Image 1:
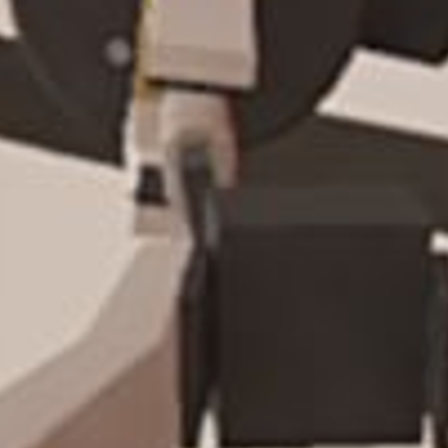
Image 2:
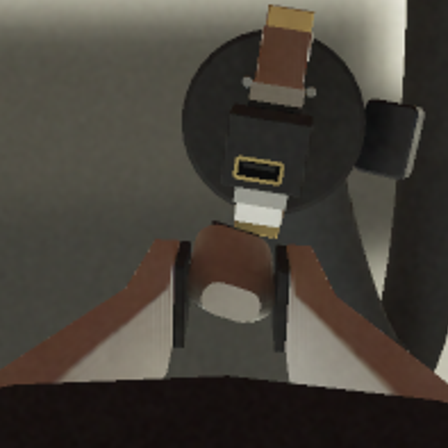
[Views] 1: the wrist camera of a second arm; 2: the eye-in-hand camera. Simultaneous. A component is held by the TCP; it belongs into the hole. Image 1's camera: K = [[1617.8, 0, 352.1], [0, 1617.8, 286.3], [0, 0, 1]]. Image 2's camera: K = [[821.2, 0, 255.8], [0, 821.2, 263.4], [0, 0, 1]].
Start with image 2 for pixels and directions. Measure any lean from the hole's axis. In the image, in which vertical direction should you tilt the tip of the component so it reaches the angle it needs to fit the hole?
Up

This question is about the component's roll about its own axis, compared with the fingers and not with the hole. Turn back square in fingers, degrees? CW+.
-16°

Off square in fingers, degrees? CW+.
+16°

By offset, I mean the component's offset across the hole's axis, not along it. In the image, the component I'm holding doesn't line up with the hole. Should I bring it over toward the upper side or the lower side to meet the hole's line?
upper

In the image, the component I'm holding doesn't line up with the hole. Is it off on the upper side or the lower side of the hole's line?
lower

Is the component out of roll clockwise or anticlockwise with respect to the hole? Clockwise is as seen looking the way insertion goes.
Clockwise

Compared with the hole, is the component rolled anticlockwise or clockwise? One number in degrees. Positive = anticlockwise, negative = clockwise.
-10

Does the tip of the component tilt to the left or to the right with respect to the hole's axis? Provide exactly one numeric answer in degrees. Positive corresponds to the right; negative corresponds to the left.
-4

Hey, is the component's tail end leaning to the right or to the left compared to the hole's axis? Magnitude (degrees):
Right, 4 degrees
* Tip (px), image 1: x=201, y=206
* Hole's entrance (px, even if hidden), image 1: x=261, y=303
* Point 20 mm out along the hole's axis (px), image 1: x=245, y=250
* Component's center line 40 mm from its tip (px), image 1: x=199, y=127
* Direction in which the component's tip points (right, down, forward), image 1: [0.09, 0.37, -0.93]
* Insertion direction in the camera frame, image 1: [0.15, 0.31, -0.94]
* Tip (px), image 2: x=233, y=236
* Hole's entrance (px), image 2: x=258, y=170
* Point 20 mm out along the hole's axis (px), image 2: x=255, y=188
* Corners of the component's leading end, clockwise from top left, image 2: x=212, y=219, x=260, y=235, x=254, y=252, x=206, y=236
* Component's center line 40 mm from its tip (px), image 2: x=231, y=294
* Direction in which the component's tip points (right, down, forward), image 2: [-0.01, -0.31, 0.95]
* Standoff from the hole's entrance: 51.2 mm
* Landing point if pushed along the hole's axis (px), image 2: x=247, y=180
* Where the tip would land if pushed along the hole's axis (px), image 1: x=230, y=328

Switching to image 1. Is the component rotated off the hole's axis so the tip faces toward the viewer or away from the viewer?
Away
